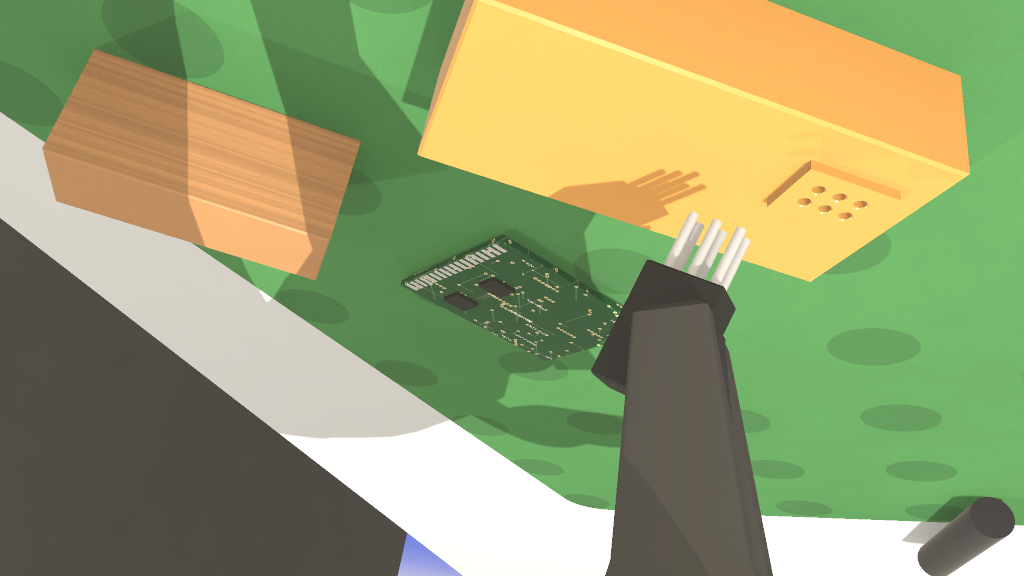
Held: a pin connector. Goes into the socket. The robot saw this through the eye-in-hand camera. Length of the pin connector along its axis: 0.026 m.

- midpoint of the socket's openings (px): (832, 204)
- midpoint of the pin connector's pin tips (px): (720, 226)
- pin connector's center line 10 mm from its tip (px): (688, 290)
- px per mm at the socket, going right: 7.3
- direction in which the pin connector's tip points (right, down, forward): [0.46, -0.87, 0.14]
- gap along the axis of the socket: 10.2 mm
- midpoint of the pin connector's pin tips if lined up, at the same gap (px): (832, 263)
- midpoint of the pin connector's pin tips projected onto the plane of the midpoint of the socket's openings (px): (724, 166)
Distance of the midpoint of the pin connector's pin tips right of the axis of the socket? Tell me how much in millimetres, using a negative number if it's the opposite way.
-15.1
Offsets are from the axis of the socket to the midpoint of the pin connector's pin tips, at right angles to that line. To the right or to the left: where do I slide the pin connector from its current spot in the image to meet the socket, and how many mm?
To the right, 15.1 mm
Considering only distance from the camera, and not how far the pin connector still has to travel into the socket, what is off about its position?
It is too close to the camera
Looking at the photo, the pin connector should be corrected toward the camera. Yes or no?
No
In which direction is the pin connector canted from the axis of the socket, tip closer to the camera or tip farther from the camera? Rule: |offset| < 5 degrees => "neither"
closer
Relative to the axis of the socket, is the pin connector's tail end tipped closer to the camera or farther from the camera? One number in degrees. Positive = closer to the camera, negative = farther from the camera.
-12
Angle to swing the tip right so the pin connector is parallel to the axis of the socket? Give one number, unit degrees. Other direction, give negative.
-22
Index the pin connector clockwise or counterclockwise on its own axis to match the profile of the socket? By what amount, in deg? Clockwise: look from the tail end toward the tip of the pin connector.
clockwise, 39 degrees
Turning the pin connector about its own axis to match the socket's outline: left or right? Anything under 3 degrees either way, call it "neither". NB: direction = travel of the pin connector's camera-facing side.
right
